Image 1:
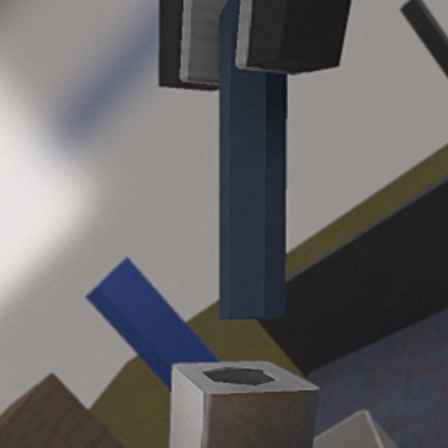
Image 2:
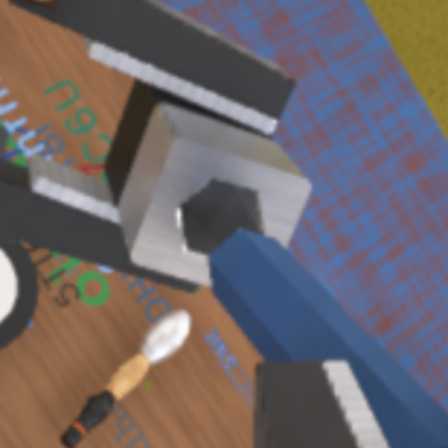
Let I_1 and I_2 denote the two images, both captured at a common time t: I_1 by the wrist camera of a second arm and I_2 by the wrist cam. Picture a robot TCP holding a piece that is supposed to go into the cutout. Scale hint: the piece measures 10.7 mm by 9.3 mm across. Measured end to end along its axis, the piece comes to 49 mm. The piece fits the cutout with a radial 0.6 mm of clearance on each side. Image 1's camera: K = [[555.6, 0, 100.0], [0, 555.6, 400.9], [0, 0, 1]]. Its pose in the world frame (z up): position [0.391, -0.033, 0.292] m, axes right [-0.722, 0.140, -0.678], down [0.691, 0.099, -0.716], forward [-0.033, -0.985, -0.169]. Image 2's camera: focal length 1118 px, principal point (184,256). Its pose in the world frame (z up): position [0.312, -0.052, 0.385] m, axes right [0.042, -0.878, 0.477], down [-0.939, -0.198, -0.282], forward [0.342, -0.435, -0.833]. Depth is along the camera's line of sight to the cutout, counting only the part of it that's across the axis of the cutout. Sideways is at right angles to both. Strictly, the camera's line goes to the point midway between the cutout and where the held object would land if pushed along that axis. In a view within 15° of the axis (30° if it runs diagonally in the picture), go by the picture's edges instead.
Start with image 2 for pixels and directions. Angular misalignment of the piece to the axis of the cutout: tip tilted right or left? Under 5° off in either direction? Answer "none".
left
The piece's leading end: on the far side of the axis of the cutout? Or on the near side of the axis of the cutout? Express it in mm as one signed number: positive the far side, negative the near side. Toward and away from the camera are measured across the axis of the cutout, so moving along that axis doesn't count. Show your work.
Image 2: tip at (243,265), cutout at (221,221)
Image 1: tip at (251,318), cutout at (240,375)
Let g be the gap along the axis, d the offset away from image 2's camera, and s the offset to the right in image 2
s ≈ -0.2 mm
In image 2 it looks 6.3 mm out along the axis: 0.38 g + 0.92 d = 6.3
In image 1 it looks 9.7 mm out along the axis: 0.97 g + 0.22 d + 0.08 s = 9.7
Solving: g = 9.3 mm, d = 3.0 mm
Final answer: 3.0
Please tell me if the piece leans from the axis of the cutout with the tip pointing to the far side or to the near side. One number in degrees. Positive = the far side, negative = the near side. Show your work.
If it were straight, the piece would be seen about 25° from end-on
It's seen about 35° from end-on
Its back end leans 35 - 25 = 10° to the far side, so its tip points to the near side
Final answer: -10
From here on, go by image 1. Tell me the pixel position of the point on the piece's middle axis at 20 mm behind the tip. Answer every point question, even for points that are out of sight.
(251,194)
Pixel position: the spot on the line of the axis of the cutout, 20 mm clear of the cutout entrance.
(249,251)
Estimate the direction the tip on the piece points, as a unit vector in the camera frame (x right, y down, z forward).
[0.02, 1.00, 0.10]
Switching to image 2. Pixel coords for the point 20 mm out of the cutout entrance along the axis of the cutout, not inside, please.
(252,278)
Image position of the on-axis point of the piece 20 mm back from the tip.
(310,341)
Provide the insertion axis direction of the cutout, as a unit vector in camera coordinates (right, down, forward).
[-0.16, -0.37, 0.92]
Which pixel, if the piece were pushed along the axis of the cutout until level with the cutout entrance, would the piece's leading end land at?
(229,240)
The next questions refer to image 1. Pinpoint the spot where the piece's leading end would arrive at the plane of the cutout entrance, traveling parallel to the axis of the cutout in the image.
(247,372)
